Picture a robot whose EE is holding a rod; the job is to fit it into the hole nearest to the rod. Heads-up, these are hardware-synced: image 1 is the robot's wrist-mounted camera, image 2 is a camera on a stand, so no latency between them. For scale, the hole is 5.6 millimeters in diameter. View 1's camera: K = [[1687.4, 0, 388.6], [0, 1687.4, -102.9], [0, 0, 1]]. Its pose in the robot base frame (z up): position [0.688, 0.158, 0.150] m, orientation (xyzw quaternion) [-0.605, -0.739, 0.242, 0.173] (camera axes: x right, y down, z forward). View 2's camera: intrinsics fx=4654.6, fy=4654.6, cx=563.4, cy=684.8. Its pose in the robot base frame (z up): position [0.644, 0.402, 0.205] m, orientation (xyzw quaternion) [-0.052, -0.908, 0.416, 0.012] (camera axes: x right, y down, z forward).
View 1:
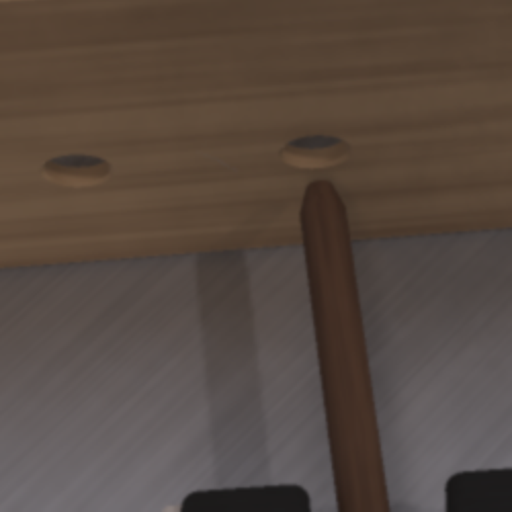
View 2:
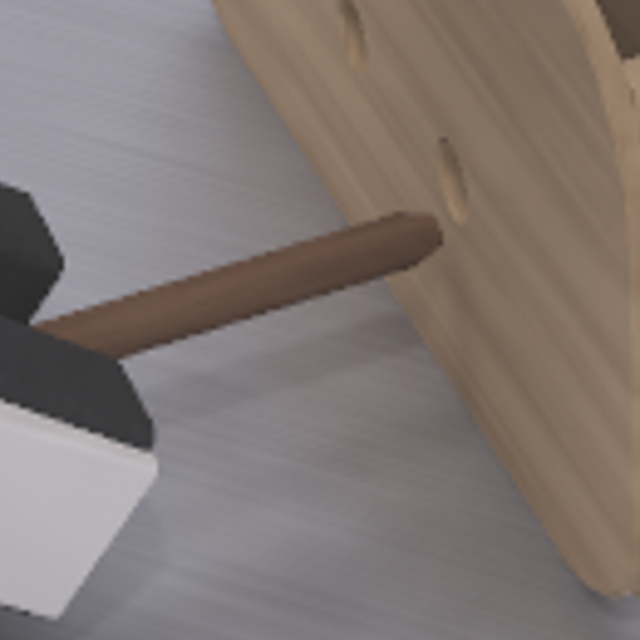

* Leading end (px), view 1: (319, 185)
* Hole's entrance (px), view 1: (315, 152)
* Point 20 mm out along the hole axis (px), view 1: (326, 383)
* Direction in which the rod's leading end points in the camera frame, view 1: [-0.15, -0.82, 0.56]
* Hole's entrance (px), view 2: (452, 180)
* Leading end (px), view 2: (436, 230)
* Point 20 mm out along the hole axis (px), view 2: (178, 247)
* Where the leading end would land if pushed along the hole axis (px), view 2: (454, 226)
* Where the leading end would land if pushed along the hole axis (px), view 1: (318, 171)
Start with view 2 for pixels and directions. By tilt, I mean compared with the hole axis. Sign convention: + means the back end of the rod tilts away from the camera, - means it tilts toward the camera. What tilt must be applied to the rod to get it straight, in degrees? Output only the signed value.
+3
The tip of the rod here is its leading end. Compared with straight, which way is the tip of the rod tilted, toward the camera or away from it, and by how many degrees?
Away from the camera, 3°
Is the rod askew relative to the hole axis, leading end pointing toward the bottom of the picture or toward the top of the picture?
Up
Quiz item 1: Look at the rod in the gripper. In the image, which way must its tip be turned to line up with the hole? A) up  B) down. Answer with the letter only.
B
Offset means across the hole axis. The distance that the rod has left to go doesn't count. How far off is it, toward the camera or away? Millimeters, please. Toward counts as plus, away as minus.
-2.3 mm
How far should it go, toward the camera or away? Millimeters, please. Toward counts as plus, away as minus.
+2.3 mm
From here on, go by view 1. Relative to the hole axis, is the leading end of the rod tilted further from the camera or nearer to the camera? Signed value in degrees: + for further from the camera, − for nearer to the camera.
0
